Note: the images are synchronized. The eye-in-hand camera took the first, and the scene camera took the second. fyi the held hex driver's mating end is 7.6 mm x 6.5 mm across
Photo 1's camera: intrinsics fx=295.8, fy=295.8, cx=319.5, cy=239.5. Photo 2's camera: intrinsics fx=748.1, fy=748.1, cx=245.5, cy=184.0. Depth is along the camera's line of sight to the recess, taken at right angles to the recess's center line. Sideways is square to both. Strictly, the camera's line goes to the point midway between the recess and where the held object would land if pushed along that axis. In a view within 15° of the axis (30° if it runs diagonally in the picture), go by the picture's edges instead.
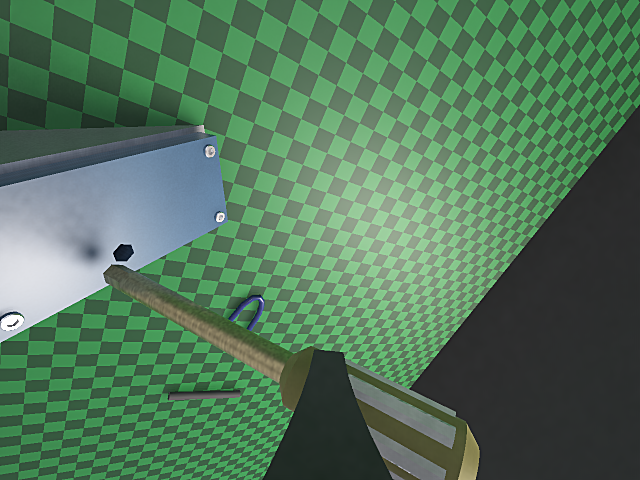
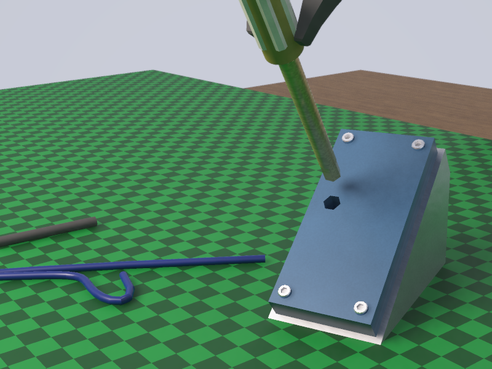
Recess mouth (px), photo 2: (331, 202)
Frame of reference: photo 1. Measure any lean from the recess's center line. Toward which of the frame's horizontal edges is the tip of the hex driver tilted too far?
Toward the bottom edge
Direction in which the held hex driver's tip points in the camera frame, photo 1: [-0.87, -0.28, 0.41]
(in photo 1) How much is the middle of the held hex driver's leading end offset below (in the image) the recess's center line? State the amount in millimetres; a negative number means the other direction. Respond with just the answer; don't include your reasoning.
7.5
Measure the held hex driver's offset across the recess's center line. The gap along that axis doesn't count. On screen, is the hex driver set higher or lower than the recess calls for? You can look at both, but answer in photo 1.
lower
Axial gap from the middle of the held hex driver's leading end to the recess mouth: 8.4 mm
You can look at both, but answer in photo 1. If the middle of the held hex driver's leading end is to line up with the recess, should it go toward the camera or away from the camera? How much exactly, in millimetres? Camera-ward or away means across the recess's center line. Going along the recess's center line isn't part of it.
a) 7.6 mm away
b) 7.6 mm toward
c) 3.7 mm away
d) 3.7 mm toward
c
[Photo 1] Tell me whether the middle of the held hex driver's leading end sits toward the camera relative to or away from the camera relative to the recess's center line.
Toward
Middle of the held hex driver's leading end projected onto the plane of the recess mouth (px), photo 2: (337, 186)
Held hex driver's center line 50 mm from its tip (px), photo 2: (303, 98)
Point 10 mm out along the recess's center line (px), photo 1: (139, 262)
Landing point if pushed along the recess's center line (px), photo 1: (100, 264)
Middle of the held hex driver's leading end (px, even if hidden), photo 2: (332, 175)
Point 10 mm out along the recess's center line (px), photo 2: (326, 188)
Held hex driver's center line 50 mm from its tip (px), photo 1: (219, 331)
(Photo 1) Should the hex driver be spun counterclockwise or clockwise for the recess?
Counterclockwise
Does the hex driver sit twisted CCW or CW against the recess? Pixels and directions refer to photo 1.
It sits twisted 6° CW.
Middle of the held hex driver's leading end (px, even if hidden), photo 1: (113, 273)
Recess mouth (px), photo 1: (123, 252)
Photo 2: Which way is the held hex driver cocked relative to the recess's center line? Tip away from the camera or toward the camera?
Away
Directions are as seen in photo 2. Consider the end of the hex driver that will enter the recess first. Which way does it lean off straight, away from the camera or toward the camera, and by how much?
Away from the camera, 3°
